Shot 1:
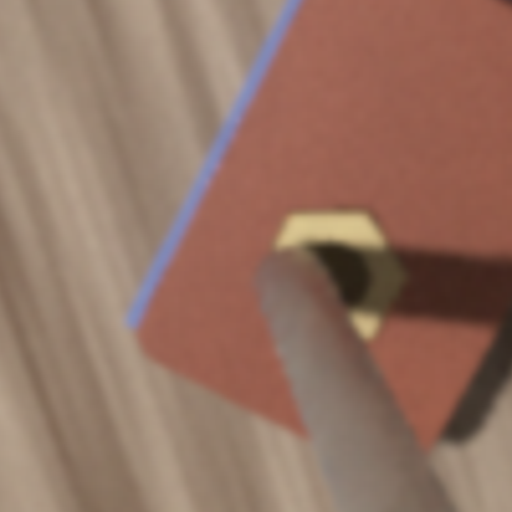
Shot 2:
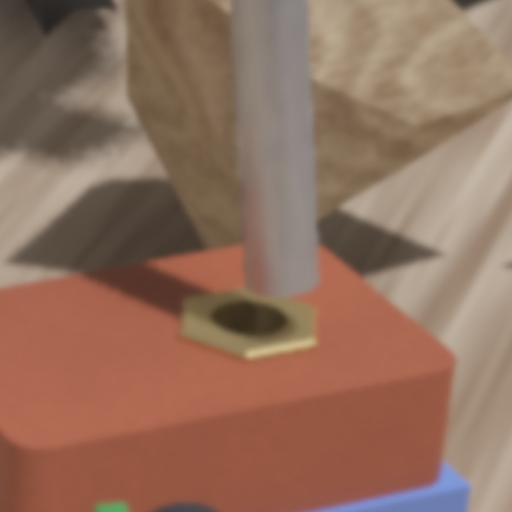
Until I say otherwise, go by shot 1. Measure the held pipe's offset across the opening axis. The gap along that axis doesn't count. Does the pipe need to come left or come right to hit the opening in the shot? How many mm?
Right, 4.0 mm
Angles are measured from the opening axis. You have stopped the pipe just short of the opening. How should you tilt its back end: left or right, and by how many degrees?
Left, 8°
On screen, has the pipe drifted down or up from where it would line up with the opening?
Up
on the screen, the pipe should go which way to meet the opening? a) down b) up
a
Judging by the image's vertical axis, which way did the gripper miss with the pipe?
Up
